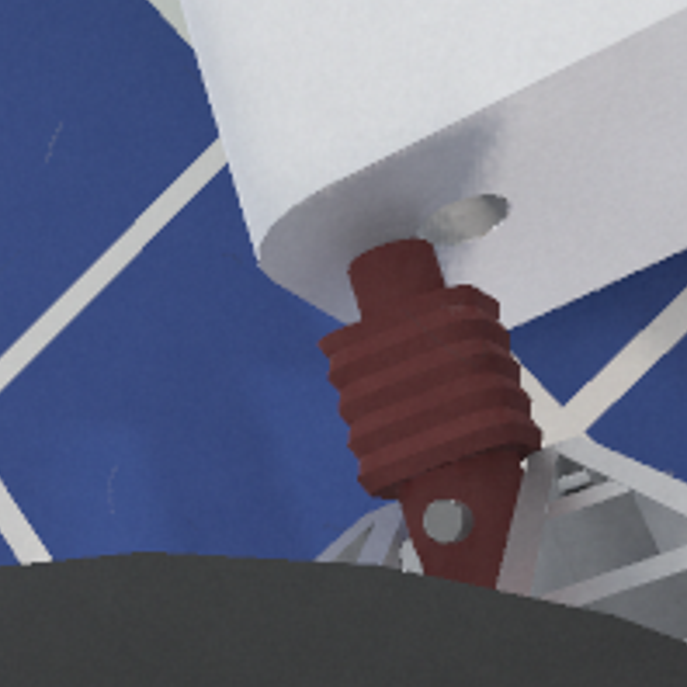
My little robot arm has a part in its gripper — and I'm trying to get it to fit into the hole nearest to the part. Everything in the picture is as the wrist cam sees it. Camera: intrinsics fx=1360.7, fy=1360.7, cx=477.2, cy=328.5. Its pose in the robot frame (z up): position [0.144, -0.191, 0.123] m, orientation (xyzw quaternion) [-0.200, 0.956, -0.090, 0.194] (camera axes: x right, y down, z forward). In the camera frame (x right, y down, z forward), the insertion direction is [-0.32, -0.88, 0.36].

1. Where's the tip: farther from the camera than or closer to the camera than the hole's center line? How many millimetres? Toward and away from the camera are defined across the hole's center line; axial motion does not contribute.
1.3 mm closer

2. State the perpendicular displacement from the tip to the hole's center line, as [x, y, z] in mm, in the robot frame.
[-4.1, -4.2, -2.8]

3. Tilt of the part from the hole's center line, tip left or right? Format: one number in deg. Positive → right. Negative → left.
+2

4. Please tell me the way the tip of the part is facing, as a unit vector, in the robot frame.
[0.68, -0.73, 0.10]

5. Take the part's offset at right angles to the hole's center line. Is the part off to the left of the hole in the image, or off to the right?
It's off to the left.

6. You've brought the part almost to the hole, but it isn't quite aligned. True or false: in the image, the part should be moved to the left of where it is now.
False

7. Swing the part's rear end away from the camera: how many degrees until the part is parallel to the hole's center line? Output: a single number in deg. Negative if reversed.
-6
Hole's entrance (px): (464,221)
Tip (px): (389,256)
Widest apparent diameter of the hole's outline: 96 px
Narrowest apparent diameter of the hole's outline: 41 px
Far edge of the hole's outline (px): (469,240)
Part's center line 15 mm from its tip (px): (447,439)
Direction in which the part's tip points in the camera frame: [-0.30, -0.92, 0.26]
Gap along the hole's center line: 1.3 mm
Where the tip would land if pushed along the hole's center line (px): (384,242)
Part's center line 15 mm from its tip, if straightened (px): (449,433)
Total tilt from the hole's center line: 6 deg
